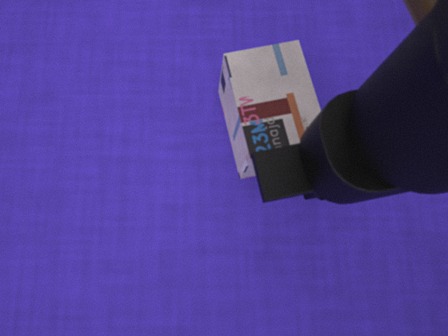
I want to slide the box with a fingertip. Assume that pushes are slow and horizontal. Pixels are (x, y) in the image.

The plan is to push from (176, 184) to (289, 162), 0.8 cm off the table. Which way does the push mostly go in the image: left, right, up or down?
right

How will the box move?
It slides, and turns counterclockwise by about 55° (seen from above).
